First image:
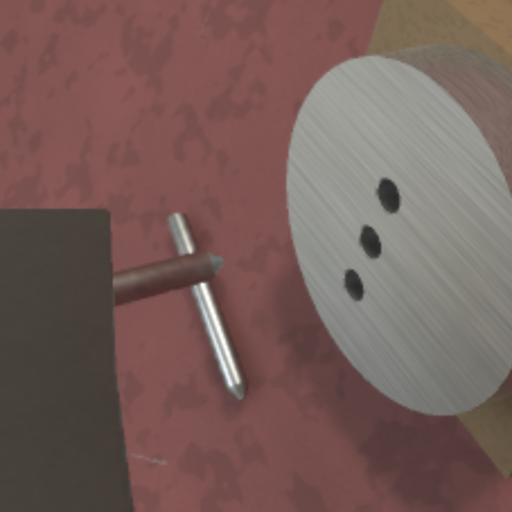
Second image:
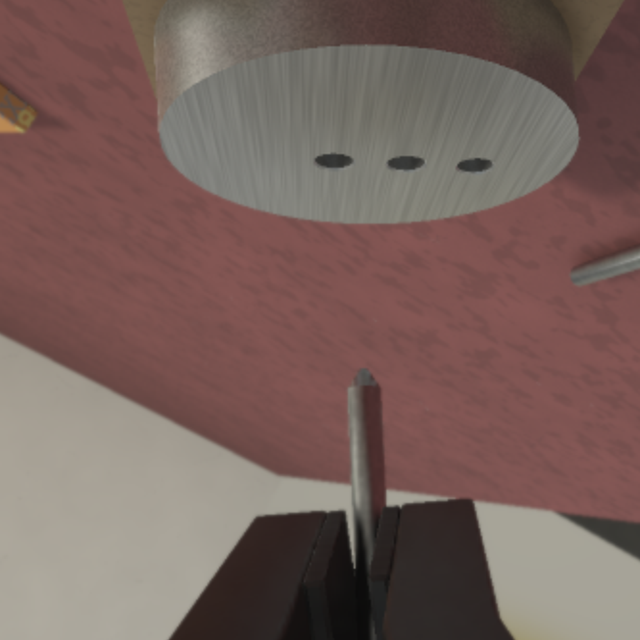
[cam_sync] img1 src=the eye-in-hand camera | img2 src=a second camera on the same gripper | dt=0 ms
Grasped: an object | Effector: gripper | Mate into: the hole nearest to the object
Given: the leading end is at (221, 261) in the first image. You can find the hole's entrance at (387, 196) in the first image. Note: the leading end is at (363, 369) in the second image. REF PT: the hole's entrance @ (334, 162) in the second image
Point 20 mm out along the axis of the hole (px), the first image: (269, 225)
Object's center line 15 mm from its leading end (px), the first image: (122, 287)
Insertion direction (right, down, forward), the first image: [0.92, -0.20, 0.34]
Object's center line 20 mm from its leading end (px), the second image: (370, 522)
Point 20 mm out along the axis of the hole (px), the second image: (344, 308)
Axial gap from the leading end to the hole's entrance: 28.7 mm
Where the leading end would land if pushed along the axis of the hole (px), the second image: (348, 154)
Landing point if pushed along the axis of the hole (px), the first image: (394, 217)

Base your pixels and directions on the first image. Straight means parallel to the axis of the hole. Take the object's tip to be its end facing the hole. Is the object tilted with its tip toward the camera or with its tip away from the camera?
It's tilted 2° with its tip away from the camera.

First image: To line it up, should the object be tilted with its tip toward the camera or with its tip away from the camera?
Tilt it 2° with its tip toward the camera.

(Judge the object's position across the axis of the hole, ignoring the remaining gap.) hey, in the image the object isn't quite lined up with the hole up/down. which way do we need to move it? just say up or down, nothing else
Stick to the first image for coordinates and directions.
up

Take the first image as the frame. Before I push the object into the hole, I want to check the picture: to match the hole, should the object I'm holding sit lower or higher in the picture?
higher

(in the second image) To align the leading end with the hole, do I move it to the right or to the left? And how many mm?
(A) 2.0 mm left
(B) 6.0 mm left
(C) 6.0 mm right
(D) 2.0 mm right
A

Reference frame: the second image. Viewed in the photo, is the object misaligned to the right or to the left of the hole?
Right
